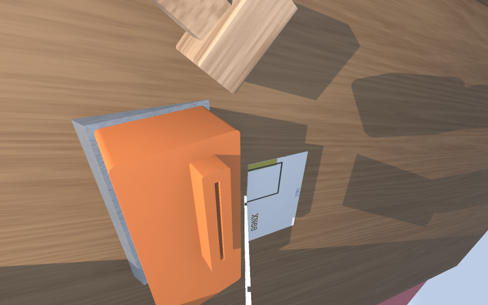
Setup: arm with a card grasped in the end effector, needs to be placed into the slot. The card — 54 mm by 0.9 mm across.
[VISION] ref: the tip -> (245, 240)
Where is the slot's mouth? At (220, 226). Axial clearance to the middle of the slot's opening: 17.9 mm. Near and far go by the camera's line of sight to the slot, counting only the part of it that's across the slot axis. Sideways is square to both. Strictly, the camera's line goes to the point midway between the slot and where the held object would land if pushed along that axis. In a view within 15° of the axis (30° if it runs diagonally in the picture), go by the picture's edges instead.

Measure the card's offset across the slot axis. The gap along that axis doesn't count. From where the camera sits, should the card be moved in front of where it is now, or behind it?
behind

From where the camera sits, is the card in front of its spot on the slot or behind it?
in front

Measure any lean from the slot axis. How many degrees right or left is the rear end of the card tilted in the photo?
30° left.

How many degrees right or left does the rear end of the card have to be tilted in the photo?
30° right.
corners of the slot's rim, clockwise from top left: (215, 184), (219, 182), (224, 258), (220, 260)
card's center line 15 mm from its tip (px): (246, 272)
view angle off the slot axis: 53 degrees
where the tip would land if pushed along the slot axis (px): (225, 215)
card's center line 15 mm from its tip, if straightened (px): (266, 266)
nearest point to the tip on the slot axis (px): (239, 251)
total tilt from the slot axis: 33 degrees
